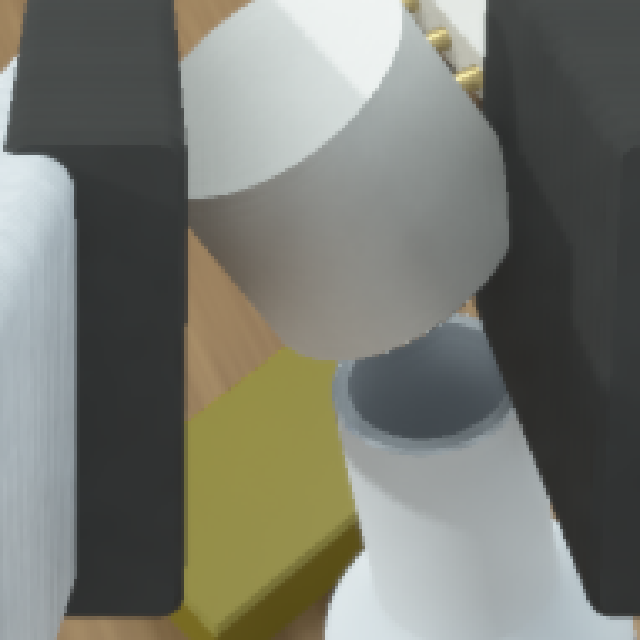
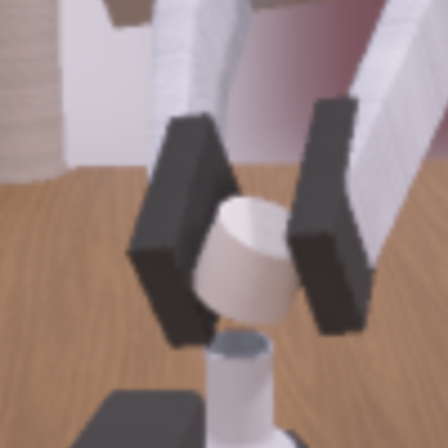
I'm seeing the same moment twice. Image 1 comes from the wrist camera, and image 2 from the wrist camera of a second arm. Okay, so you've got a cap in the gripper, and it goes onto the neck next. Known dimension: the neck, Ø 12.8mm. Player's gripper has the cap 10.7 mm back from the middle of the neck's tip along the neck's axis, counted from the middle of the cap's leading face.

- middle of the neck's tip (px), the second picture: (239, 343)
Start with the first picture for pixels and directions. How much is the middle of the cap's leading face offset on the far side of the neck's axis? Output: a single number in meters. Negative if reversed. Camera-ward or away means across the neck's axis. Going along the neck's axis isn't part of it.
+0.0010
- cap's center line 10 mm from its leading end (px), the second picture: (258, 250)
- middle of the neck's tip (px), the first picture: (428, 378)
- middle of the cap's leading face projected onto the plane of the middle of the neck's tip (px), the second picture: (240, 346)
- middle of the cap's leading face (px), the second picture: (239, 294)
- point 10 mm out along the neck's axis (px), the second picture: (238, 295)
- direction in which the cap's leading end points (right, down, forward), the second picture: [-0.39, 0.77, 0.51]
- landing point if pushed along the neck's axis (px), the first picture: (418, 369)
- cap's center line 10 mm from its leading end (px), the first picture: (312, 138)
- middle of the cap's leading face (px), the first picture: (394, 246)
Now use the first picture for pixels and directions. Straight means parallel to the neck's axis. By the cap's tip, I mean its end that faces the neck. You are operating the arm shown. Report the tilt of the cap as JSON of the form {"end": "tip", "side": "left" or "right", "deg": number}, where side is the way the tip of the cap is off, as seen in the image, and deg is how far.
{"end": "tip", "side": "right", "deg": 22}
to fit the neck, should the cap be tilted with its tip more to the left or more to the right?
left
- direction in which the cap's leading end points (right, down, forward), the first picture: [0.56, 0.72, 0.42]
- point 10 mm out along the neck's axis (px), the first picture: (405, 263)
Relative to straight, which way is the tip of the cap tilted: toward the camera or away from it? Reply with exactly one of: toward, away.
toward
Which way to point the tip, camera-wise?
Away from the camera.
